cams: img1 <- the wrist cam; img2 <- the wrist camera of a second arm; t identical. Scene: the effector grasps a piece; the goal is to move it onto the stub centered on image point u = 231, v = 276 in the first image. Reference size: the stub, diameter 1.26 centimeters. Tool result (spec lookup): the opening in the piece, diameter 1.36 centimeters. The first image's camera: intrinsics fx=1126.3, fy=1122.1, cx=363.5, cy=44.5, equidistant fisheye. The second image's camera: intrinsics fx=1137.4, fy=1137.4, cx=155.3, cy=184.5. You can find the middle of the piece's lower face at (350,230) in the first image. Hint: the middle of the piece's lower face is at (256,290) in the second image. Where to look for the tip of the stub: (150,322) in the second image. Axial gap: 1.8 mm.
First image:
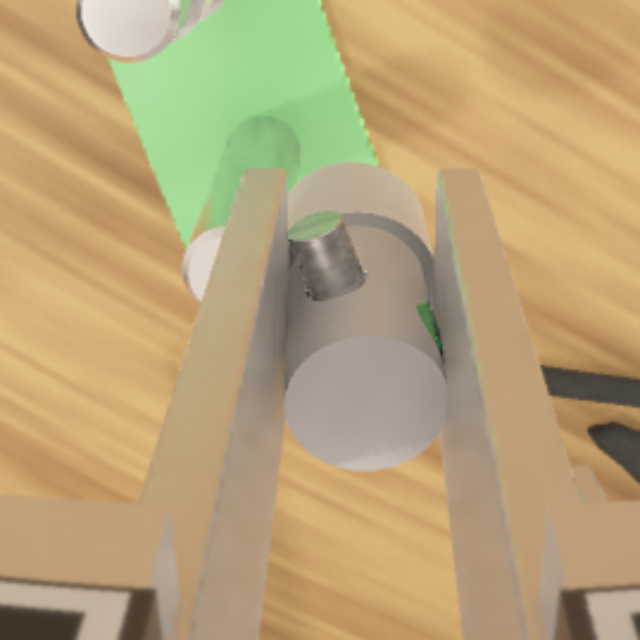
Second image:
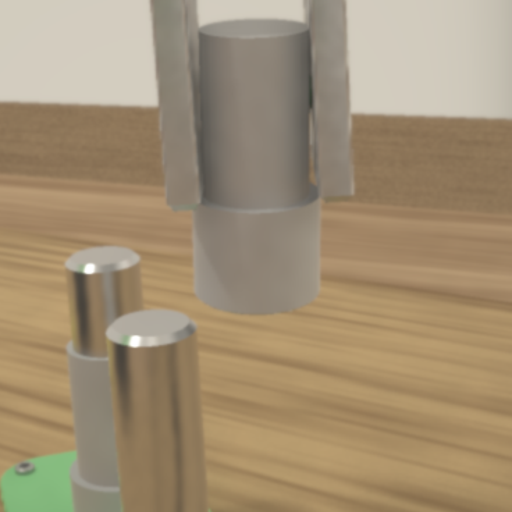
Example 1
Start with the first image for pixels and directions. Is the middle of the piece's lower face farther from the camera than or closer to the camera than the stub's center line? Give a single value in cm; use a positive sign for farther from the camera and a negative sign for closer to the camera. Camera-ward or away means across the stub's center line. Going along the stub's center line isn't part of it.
-0.89

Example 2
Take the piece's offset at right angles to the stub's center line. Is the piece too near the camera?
Yes

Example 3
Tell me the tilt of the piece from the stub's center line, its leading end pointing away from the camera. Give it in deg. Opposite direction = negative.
-4

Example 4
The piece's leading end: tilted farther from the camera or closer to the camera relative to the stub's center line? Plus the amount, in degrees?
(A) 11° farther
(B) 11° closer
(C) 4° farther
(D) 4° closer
D

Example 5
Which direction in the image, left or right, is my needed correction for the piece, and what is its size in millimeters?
Left, 13.4 mm

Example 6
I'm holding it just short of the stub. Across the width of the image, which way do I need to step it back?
To the left.

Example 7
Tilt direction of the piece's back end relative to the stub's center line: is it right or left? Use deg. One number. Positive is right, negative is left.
+3
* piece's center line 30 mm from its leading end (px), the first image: (363,363)
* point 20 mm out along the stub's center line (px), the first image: (212,349)
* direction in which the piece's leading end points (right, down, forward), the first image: [-0.05, -0.27, 0.96]
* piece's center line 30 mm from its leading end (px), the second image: (254,82)
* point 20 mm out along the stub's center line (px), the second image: (140,181)
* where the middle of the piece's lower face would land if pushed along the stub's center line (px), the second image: (257,302)
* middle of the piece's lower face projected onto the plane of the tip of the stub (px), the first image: (350,224)
